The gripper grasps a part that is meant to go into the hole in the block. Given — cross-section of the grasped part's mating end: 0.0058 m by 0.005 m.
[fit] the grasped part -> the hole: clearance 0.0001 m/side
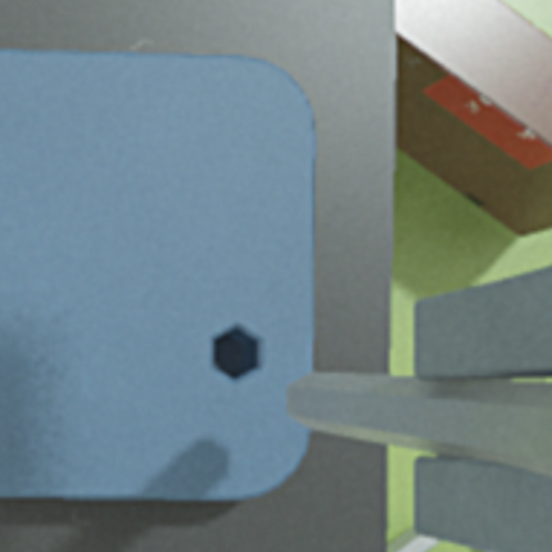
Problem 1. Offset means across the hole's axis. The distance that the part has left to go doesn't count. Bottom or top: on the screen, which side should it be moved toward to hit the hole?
top
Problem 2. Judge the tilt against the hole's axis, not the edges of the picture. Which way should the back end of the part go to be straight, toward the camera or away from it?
Away from the camera, by 4°.
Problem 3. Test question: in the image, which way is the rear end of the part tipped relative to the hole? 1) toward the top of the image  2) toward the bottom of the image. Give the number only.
2
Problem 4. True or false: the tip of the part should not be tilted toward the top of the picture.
True
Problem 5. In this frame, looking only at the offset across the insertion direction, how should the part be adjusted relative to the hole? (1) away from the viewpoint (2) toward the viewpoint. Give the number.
2
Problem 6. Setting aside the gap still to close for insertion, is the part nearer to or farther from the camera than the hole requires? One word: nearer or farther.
farther
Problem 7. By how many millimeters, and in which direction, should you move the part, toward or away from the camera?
3 mm toward the camera
